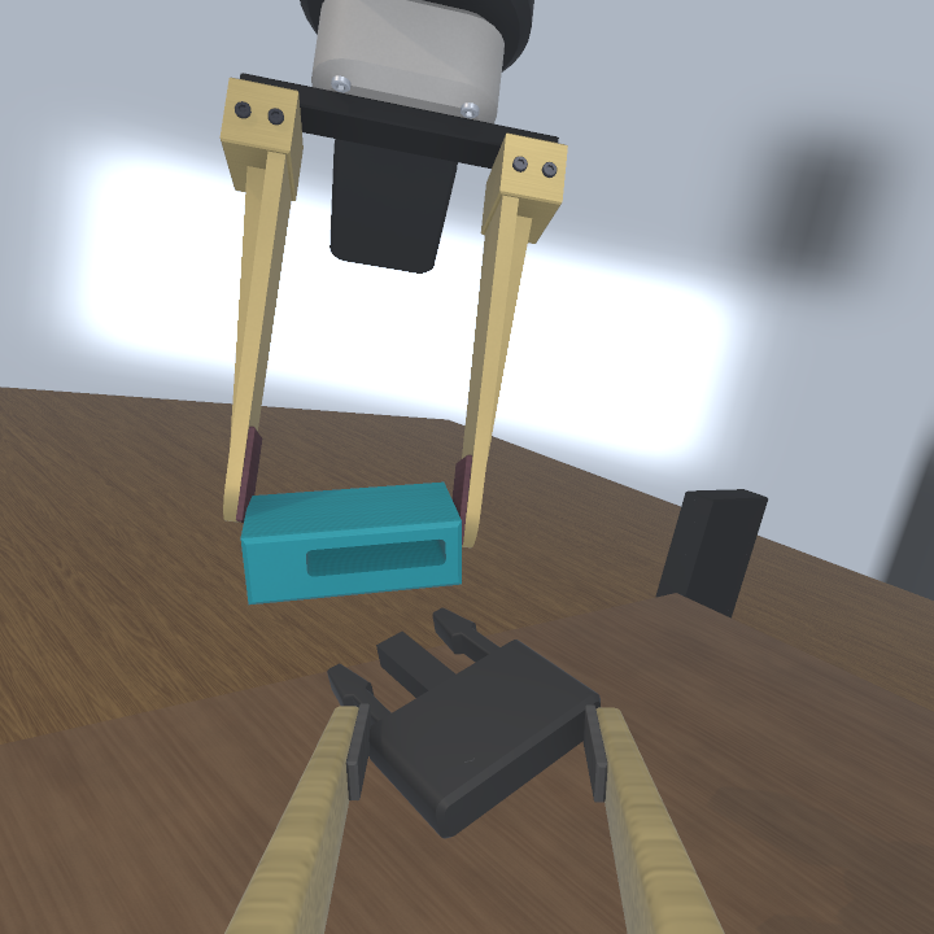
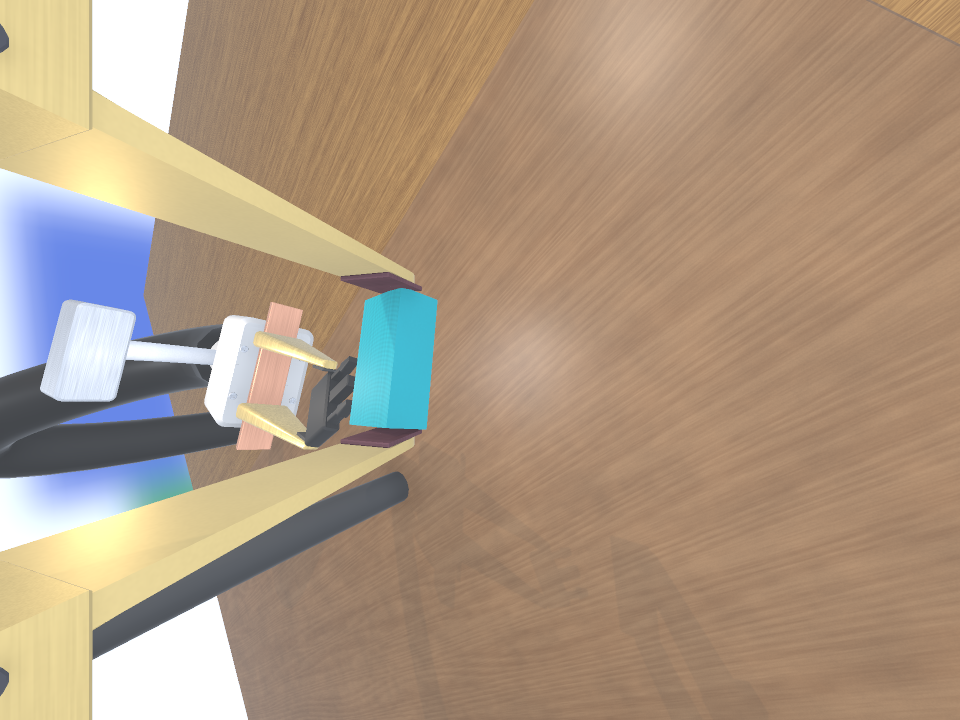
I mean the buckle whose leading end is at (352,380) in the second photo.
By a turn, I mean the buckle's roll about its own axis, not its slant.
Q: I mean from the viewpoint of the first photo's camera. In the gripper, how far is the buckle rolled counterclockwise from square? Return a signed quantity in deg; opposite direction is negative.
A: 9

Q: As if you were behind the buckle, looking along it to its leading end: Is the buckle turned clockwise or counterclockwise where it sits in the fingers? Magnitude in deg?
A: 9 degrees counterclockwise

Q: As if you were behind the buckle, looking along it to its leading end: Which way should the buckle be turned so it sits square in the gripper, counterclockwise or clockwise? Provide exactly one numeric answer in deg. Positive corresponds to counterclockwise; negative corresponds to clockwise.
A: -9

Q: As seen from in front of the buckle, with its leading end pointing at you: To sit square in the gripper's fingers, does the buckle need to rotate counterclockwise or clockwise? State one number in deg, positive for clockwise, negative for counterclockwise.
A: -9
